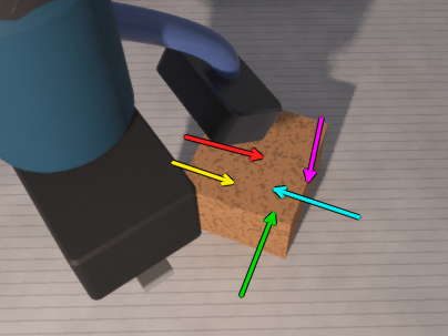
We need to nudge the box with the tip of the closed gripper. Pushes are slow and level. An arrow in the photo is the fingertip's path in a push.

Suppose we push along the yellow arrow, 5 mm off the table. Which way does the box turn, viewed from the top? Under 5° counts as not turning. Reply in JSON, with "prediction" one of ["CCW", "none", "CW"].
{"prediction": "none"}

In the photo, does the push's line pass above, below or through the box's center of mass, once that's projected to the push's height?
Through it

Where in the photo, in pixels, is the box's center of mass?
(255, 174)

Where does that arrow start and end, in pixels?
From (173, 162) to (232, 182)
